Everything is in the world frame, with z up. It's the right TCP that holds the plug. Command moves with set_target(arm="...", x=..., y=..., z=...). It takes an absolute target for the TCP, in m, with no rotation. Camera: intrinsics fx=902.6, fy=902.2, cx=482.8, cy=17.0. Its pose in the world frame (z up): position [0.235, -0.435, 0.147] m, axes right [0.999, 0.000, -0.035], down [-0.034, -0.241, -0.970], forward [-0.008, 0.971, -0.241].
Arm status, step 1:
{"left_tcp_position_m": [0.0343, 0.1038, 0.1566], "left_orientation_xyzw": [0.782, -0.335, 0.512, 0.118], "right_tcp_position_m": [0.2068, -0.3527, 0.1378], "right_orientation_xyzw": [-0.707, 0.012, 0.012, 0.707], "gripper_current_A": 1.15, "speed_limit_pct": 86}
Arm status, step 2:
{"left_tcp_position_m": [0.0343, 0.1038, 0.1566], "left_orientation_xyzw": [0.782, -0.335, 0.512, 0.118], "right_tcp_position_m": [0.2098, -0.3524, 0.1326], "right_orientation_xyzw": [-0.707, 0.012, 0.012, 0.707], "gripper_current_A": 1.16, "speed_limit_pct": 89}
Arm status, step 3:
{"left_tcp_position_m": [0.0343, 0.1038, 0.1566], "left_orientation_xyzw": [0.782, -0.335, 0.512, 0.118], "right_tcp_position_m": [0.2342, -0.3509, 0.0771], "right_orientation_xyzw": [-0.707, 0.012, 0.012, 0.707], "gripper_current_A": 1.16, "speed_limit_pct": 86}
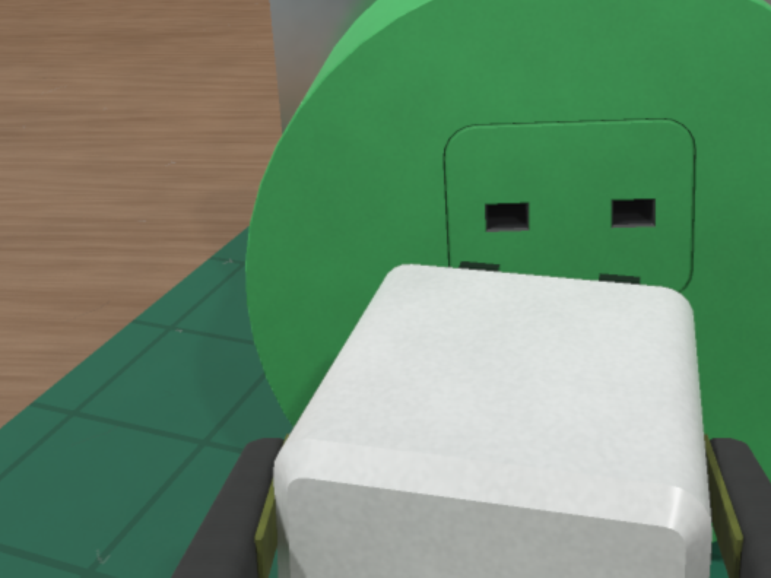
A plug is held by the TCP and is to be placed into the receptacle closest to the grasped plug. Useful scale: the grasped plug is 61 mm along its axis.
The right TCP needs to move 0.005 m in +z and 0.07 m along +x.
set_target(arm="right", x=0.3042, y=-0.3509, z=0.0821)
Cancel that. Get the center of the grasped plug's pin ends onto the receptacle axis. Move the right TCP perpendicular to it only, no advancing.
set_target(arm="right", x=0.2390, y=-0.3509, z=0.0803)
